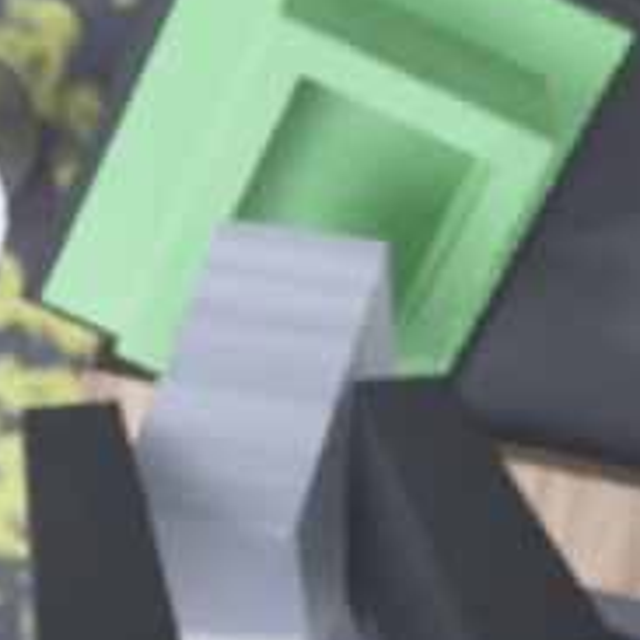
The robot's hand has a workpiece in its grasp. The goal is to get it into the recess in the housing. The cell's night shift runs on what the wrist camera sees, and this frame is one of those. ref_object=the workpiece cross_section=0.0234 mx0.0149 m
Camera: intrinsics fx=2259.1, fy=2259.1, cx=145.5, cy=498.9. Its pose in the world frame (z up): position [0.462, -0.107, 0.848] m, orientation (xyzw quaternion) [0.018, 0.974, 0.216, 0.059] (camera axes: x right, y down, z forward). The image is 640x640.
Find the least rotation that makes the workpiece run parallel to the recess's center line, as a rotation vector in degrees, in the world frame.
[29, -14, 0]
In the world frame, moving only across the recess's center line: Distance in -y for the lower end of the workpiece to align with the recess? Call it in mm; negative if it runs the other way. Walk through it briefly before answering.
Move right ≈ 0.9 mm, along [-0.99, 0.13, 0.00]
Move away from the camera ≈ -2.7 mm, along [0.13, 0.99, 0.00]
y: 0.9 × 0.13 + -2.7 × 0.99 = -2.6 mm
Answer: 2.6
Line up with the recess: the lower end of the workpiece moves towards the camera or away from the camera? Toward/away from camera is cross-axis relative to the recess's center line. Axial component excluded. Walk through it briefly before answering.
Leading end at (313, 313), recess at (330, 252)
Gap along the axis ≈ 9.2 mm
Pushed straight in, it lands at (317, 278)
Its miss has a component of 27.3 px away from the camera
Scale that way ≈ 10.14 px/mm
Offset = 27.3 / 10.14 = 2.7 mm
Answer: towards
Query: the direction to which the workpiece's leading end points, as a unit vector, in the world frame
[-0.24, -0.49, -0.84]
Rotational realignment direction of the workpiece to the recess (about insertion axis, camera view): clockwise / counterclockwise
clockwise
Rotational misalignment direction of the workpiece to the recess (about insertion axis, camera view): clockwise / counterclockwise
counterclockwise
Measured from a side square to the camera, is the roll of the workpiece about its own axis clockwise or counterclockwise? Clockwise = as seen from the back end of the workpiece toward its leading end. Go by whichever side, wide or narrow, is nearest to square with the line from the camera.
counterclockwise
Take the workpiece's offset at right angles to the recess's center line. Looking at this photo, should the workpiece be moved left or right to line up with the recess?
It should be moved right.
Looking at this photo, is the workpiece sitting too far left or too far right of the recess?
It's sitting too far left.
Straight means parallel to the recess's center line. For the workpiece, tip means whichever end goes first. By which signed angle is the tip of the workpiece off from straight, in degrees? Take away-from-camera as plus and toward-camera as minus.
-31°
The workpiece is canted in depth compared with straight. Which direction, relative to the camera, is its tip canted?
Toward the camera
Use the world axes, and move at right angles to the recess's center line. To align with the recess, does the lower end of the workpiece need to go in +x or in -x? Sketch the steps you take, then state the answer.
Move right ≈ 0.9 mm, along [-0.99, 0.13, 0.00]
Move away from the camera ≈ -2.7 mm, along [0.13, 0.99, 0.00]
x: 0.9 × -0.99 + -2.7 × 0.13 = -1.2 mm
Answer: -x
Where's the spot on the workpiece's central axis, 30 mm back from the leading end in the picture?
(220, 585)
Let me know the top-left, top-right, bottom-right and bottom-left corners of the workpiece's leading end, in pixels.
(228, 219), (382, 241), (393, 400), (251, 377)
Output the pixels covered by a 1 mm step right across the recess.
10.7
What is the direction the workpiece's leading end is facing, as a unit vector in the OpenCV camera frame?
[0.30, -0.80, 0.52]
